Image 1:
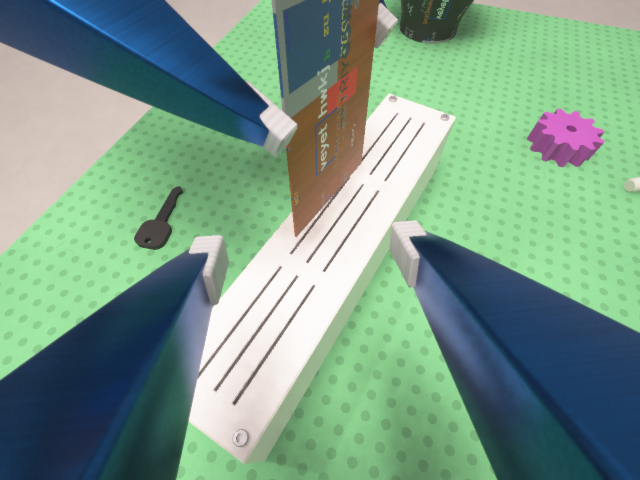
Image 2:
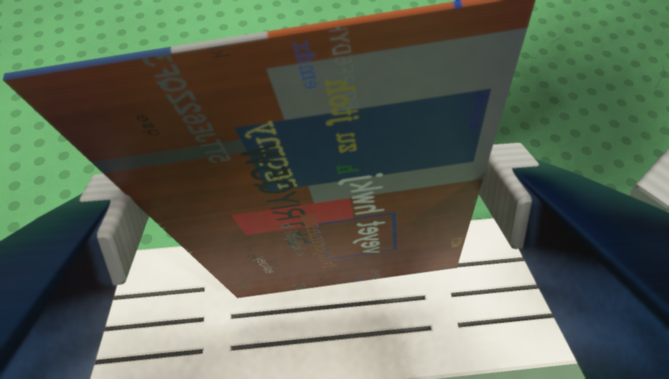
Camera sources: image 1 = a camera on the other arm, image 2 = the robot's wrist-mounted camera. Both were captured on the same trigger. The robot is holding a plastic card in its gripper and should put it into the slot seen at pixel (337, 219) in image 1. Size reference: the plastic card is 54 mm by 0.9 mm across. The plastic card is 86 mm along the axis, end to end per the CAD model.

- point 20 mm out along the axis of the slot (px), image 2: (328, 279)
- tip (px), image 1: (331, 196)
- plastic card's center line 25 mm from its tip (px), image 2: (334, 246)
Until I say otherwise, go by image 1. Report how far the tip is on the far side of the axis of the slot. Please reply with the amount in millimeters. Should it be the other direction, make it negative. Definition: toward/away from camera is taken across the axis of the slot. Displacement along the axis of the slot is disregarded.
-3.0
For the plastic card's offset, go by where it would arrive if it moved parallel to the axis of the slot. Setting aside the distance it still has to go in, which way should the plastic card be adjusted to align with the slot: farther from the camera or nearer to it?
Farther
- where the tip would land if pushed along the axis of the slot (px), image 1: (330, 224)
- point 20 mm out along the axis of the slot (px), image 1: (338, 192)
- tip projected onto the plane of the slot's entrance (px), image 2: (344, 309)
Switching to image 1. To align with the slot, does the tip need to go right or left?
right
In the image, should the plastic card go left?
No
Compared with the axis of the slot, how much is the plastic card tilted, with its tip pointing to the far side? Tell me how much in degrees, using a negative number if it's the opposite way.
-8
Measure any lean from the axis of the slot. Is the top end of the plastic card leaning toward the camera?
No
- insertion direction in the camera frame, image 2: [-0.01, 0.51, 0.86]
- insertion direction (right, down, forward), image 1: [0.00, 0.52, 0.86]
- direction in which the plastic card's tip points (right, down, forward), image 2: [0.10, 0.44, 0.89]
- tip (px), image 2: (346, 281)
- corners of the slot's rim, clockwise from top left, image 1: (361, 184), (363, 185), (309, 261), (306, 260)
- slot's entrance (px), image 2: (329, 306)
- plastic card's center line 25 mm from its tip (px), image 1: (333, 144)
